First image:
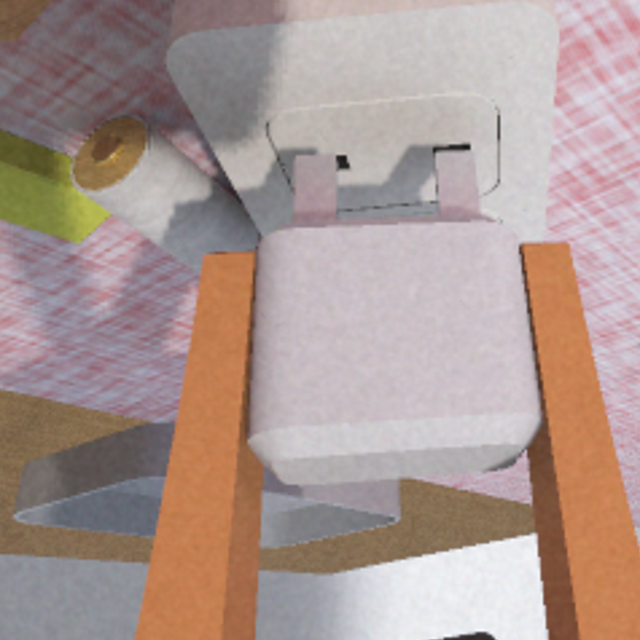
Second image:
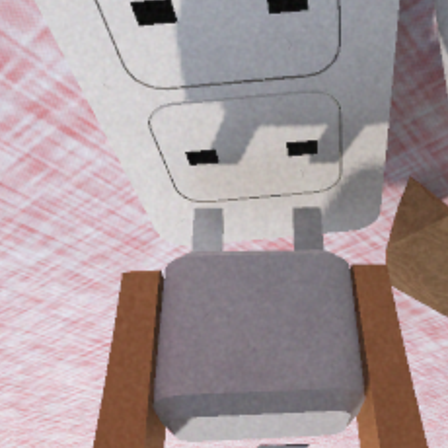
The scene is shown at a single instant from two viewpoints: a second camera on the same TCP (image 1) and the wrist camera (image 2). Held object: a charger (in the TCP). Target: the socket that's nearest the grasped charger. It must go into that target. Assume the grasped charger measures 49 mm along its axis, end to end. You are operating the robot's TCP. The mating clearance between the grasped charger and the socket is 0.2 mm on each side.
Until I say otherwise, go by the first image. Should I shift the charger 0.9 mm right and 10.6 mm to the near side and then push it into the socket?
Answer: Not yet. That move goes the wrong way. Turn the charger 7 degrees counterclockwise, as seen from its tail end. Move the charger 0.9 mm right and 10.6 mm to the far side. Then push it straight in.

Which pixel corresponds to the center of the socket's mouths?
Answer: (390, 158)

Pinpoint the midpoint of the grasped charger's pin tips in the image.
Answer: (385, 158)

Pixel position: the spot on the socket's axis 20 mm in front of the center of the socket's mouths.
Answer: (394, 254)

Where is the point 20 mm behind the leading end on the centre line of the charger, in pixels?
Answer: (390, 266)

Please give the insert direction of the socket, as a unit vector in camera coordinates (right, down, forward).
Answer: [-0.08, -0.87, 0.49]

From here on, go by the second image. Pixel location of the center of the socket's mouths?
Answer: (252, 152)

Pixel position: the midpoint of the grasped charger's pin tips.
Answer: (257, 211)

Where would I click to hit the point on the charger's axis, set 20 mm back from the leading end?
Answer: (259, 286)

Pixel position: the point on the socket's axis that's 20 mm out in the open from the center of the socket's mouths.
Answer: (254, 227)

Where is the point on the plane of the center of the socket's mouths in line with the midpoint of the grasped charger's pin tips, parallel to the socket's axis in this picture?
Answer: (257, 184)

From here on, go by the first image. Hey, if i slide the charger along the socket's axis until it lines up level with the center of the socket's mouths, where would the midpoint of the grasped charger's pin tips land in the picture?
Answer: (384, 120)

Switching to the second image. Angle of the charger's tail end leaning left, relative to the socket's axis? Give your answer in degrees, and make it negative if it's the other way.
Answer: 0
